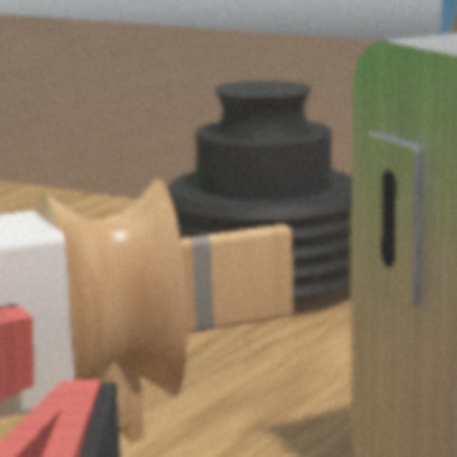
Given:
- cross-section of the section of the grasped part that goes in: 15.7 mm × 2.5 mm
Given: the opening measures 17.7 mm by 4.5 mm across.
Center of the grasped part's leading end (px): (289, 271)
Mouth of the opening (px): (388, 219)
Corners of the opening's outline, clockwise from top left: (381, 167), (396, 172), (395, 270), (380, 264)
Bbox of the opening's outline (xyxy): [380, 167, 396, 270]
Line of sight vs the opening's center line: 56.3°
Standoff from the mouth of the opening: 23.0 mm
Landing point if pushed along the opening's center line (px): (402, 250)
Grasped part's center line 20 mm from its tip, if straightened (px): (180, 291)

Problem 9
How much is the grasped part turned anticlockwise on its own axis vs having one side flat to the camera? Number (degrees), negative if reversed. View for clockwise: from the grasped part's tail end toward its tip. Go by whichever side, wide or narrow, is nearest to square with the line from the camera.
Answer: -17.6

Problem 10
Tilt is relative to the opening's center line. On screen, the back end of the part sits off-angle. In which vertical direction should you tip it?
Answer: Down

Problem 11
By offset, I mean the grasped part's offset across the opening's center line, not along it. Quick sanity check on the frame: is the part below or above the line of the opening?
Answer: Below

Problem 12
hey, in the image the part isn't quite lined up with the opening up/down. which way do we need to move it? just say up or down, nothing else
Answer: up

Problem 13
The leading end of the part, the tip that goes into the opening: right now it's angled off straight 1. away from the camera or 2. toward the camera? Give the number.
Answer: 2

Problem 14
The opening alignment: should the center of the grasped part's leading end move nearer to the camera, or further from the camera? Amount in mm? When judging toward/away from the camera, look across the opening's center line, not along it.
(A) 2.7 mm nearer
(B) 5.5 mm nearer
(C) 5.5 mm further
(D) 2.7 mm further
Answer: D

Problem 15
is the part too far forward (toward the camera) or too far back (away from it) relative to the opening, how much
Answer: too far forward, 2.7 mm
